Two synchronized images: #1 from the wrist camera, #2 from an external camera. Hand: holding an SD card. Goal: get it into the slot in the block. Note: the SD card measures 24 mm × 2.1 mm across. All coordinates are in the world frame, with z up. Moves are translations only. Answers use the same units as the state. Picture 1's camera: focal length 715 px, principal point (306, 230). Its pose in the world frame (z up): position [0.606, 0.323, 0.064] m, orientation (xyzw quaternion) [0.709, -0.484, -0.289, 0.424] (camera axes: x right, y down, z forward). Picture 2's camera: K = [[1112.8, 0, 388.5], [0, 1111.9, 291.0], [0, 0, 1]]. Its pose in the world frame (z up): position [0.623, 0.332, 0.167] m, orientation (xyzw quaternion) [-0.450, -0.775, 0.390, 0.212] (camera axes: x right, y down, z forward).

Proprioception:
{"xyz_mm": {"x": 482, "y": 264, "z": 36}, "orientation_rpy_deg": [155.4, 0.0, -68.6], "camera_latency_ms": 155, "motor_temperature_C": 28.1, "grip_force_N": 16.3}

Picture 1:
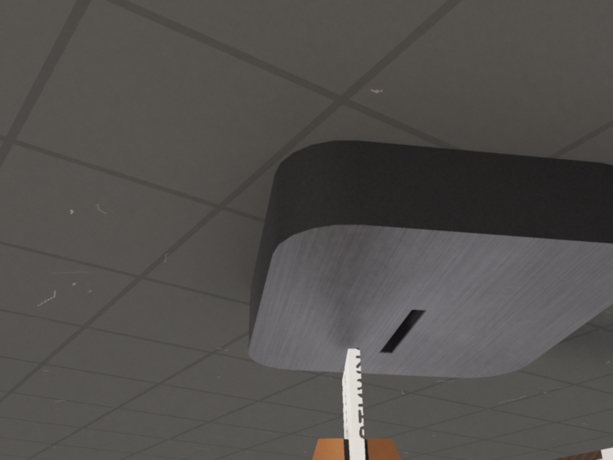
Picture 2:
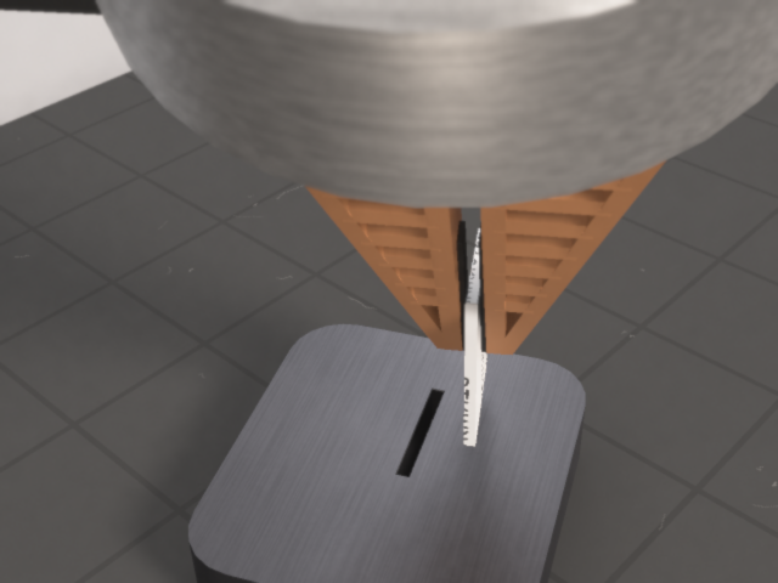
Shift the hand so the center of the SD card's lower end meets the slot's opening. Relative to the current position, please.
{"x": 6, "y": -8, "z": -6}
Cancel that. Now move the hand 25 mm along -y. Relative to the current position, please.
{"x": 0, "y": -25, "z": 0}
